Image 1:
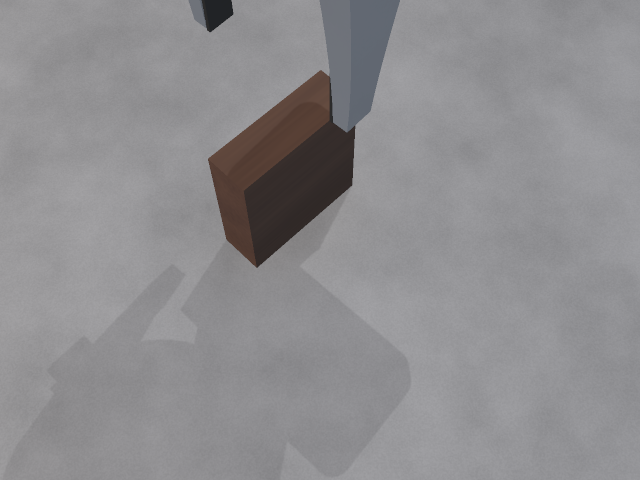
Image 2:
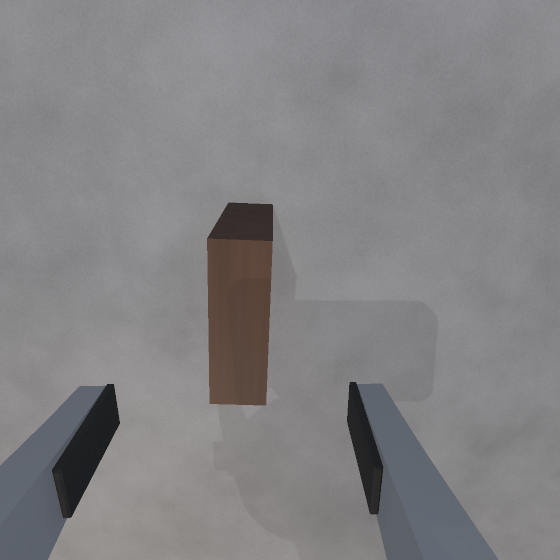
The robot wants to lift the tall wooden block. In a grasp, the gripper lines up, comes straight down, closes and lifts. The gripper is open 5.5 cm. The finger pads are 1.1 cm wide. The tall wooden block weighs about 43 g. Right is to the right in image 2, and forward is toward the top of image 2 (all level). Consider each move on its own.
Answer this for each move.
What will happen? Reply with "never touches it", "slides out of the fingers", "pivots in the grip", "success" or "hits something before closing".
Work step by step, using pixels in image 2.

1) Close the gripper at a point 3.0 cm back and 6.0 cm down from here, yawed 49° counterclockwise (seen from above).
Open fingertips: (206, 417) and (295, 326)
Their height above the table: 4.0 cm
Way in: clear.
The fingers overlap it by 2.3 cm from their tips.
They meet a corner or a slope.
That's too steep for friction to hold.
Answer: slides out of the fingers

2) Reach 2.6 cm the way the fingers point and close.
Open fingertips: (148, 349) and (333, 348)
Their height above the table: 7.4 cm
Way in: clear.
Between the pads: nothing. They close 1.1 cm short of it.
Answer: never touches it

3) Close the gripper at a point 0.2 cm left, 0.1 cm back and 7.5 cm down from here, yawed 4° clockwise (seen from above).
Open fingertips: (177, 288) and (313, 296)
Their height above the table: 2.6 cm
Way in: clear.
The fingers overlap it by 3.7 cm from their tips.
Width at the pads: 1.9 cm
Once gripped, the pads press on it head-on.
Weight: about 43 g
Center of mass: (245, 292), 0.3 cm horizontally from the middle of where it's gripped
The pads can hold that.
Answer: success

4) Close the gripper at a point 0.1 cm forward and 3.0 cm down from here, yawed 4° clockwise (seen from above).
Open fingertips: (150, 333) and (330, 342)
Their height above the table: 7.1 cm
Way in: clear.
Between the pads: nothing. They close 0.7 cm short of it.
Answer: never touches it

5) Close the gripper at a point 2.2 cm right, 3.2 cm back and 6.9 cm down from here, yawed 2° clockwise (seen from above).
Open fingertips: (237, 362) and (368, 366)
Their height above the table: 3.1 cm
Way in: a finger hits the tall wooden block at (229, 404).
Answer: hits something before closing
